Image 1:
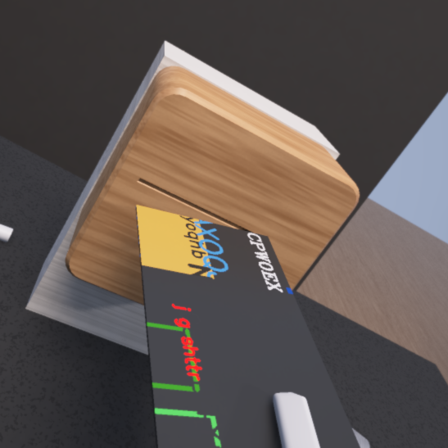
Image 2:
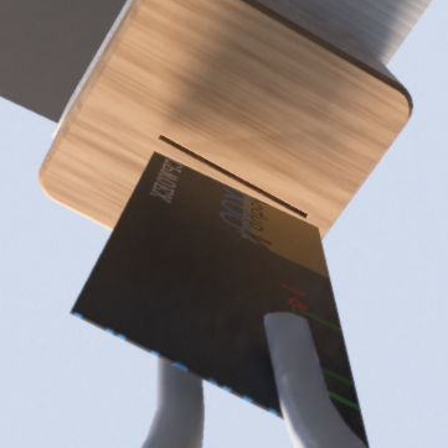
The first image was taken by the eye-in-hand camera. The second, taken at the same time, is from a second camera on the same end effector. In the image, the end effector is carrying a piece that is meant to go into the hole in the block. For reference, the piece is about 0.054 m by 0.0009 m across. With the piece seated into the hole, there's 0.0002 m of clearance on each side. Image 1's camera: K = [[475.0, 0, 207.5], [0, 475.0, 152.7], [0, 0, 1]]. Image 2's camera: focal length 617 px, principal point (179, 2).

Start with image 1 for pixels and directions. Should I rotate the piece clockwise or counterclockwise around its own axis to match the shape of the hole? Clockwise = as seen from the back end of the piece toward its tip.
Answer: Clockwise

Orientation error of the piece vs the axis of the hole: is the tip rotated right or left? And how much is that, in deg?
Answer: 5° left

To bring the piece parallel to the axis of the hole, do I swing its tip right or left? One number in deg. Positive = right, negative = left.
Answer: 5

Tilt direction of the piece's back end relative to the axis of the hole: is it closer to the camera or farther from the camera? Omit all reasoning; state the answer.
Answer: Farther

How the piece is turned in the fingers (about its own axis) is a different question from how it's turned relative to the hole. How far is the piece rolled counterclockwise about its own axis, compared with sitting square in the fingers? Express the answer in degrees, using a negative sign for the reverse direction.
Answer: -25
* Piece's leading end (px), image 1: (205, 221)
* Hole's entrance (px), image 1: (201, 210)
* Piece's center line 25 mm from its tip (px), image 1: (218, 270)
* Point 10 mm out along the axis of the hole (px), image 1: (203, 223)
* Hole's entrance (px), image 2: (234, 177)
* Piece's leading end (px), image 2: (234, 189)
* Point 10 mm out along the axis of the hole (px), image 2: (237, 193)
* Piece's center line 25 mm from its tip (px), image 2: (231, 225)
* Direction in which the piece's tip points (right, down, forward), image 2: [0.12, -0.07, 0.99]
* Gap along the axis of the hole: 0.83 cm
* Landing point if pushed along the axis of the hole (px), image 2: (233, 175)
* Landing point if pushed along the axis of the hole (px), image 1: (203, 211)

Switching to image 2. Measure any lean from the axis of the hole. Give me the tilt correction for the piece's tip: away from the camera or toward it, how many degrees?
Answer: Toward the camera, 10°
